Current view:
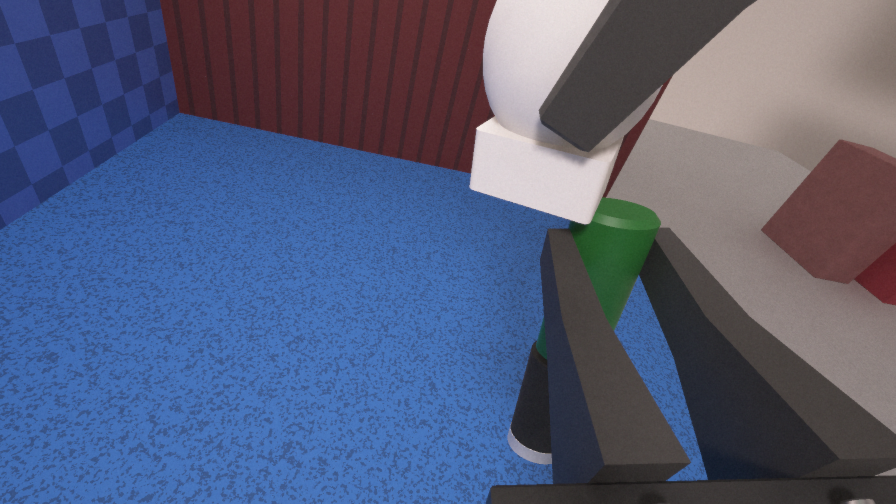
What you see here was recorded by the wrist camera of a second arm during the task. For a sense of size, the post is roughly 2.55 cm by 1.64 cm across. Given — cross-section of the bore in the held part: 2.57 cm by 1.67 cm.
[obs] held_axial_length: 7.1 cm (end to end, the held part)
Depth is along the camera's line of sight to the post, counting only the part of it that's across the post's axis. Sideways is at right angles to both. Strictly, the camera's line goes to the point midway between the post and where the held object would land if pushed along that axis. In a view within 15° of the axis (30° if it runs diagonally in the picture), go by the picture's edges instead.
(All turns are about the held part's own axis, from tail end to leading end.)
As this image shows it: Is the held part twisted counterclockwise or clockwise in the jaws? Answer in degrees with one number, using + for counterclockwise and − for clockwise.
-19.9

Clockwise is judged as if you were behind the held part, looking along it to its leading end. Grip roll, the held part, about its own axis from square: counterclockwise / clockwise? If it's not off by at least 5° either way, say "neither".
clockwise

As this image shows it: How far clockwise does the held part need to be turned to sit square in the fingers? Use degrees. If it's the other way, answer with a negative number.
-19.9
